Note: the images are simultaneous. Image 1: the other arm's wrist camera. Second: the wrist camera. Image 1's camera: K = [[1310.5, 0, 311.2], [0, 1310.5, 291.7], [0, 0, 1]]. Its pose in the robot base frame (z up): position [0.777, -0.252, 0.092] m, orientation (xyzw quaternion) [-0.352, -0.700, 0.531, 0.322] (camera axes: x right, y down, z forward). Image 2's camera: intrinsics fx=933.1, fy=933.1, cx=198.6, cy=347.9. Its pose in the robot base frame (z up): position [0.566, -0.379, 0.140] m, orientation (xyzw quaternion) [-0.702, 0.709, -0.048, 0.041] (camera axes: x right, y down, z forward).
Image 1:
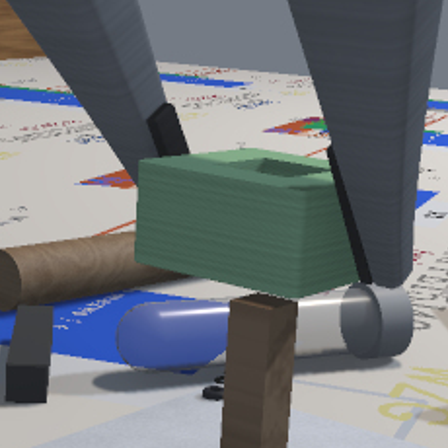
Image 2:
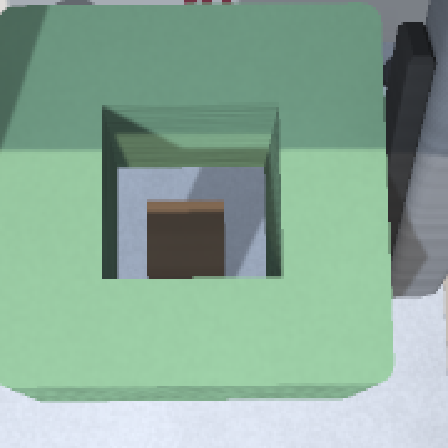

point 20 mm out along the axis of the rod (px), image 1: [272, 188]
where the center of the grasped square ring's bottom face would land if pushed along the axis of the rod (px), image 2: [191, 251]
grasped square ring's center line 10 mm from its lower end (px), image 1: [272, 210]
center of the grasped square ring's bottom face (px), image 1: [268, 266]

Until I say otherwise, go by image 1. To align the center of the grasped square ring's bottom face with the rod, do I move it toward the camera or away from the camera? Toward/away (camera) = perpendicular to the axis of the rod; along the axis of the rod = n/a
toward

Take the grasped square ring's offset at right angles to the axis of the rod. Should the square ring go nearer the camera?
Yes
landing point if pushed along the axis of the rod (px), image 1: [266, 298]
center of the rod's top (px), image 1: [264, 300]
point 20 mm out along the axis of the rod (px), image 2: [185, 185]
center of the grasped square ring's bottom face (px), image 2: [191, 238]
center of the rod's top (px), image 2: [186, 238]
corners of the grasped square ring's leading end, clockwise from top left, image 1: [129, 261], [246, 237], [401, 270], [295, 300]
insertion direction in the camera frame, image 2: [-0.01, 0.13, 0.99]
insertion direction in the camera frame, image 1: [-0.08, 0.97, 0.23]
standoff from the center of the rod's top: 6.0 mm

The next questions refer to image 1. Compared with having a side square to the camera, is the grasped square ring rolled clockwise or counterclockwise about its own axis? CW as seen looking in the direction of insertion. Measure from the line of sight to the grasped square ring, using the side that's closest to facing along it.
clockwise
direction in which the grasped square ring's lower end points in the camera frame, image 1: [-0.08, 0.97, 0.23]
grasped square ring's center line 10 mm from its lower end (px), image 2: [191, 213]
